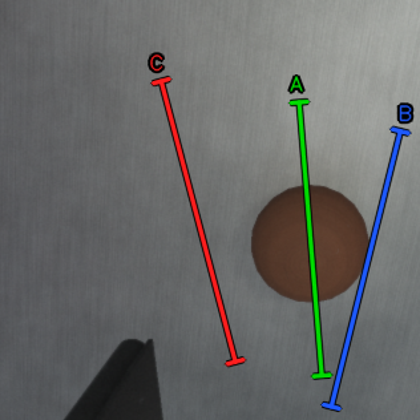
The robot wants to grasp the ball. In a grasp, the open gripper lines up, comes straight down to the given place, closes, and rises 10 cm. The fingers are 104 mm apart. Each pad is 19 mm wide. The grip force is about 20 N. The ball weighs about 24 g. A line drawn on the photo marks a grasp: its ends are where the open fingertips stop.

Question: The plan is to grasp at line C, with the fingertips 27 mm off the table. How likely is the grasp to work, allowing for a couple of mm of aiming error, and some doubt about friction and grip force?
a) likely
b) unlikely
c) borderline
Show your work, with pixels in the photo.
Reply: Open fingertips: (161, 81) and (235, 361)
Way in: clear.
Between the pads: nothing. They close 6 mm to the side of it.
Answer: b
